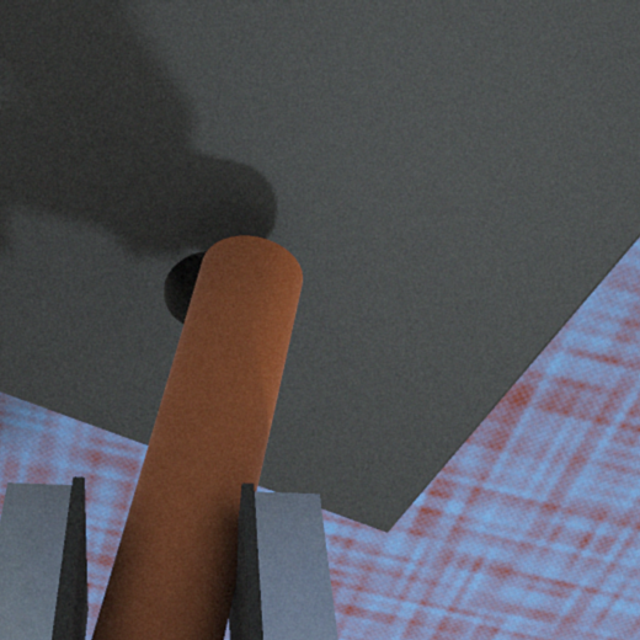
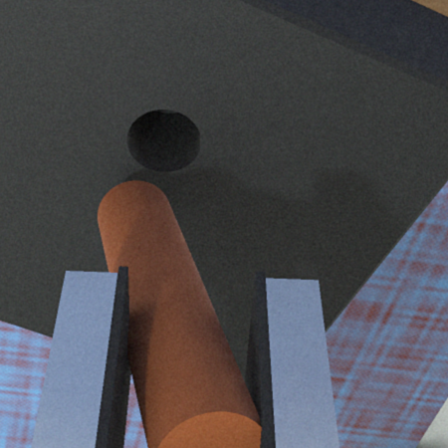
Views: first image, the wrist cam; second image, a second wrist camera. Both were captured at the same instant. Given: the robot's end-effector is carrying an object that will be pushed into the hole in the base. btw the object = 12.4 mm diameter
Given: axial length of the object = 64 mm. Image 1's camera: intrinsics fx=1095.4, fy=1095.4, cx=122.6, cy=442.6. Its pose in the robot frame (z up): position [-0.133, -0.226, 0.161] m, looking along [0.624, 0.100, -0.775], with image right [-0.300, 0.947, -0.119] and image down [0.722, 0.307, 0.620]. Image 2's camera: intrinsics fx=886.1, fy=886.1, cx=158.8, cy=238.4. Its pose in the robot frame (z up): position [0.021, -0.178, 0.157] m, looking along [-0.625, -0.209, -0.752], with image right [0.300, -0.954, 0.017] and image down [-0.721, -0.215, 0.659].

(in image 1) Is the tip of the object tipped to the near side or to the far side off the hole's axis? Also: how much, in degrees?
Near side, 14°
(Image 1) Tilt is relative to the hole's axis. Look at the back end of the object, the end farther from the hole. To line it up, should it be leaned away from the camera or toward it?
Toward it
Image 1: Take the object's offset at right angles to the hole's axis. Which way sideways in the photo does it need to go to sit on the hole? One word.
left
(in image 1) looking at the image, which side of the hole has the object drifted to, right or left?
right
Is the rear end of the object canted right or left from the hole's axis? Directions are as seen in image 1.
Left
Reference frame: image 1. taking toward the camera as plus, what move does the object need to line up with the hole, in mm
-8.2 mm
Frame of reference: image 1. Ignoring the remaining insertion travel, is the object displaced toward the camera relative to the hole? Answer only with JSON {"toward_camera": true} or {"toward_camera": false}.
{"toward_camera": true}
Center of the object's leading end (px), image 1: [251, 273]
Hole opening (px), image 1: [210, 292]
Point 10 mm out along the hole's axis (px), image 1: [211, 335]
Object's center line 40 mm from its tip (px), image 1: [179, 555]
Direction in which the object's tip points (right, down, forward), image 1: [0.25, -0.80, 0.55]
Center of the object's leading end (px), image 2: [134, 215]
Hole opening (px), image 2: [163, 141]
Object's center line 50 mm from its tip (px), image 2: [188, 384]
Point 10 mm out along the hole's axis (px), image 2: [161, 176]
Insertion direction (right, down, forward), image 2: [0.05, -0.64, 0.77]
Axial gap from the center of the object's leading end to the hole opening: 9.3 mm
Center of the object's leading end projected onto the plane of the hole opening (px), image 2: [138, 182]
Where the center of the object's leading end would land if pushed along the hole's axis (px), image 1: [249, 235]
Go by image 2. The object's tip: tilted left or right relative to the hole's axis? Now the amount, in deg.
Left, 10°
